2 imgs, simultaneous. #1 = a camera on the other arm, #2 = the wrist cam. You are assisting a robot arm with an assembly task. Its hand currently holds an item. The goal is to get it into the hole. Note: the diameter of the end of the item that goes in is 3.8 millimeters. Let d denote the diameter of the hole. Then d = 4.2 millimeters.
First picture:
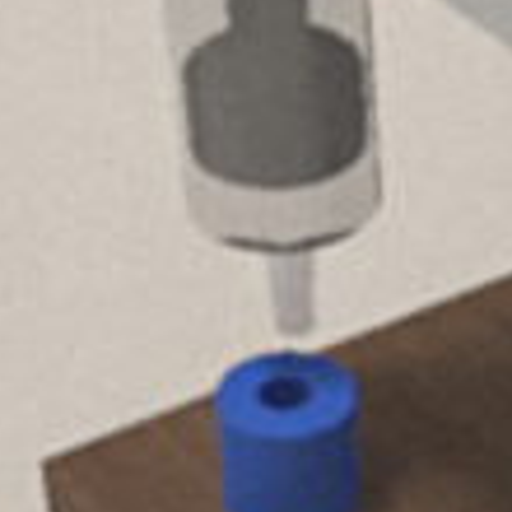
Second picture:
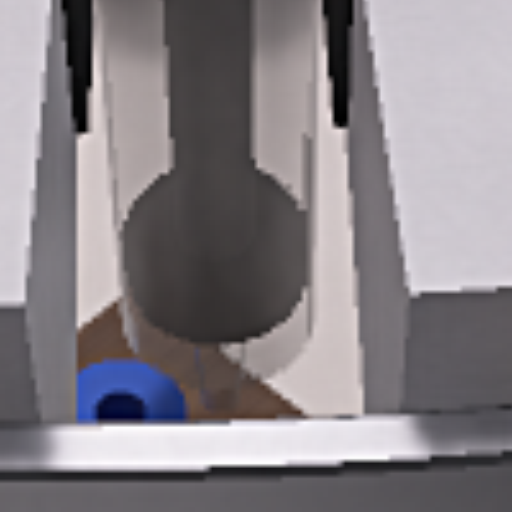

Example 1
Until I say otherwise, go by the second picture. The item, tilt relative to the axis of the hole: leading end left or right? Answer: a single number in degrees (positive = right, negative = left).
0

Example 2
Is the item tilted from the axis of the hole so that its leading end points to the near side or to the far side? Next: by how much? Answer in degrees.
1 degree to the near side
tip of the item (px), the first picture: [295, 325]
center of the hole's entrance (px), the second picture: [120, 412]
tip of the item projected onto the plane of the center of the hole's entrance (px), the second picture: [221, 399]

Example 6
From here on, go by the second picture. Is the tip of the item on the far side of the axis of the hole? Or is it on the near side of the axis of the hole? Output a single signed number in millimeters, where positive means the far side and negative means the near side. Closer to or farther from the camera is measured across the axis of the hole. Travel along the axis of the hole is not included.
0.8
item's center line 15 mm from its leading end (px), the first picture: [281, 164]
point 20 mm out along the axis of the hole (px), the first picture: [270, 174]
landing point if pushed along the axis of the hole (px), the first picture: [295, 327]

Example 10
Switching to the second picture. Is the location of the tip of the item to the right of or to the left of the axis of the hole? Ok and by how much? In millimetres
8.0 mm right
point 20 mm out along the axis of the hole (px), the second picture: [107, 275]
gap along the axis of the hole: 0.2 mm
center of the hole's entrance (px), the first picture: [284, 393]
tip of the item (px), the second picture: [221, 398]

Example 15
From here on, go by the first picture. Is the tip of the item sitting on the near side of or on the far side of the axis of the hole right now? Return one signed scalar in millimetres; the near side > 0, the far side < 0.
-7.9
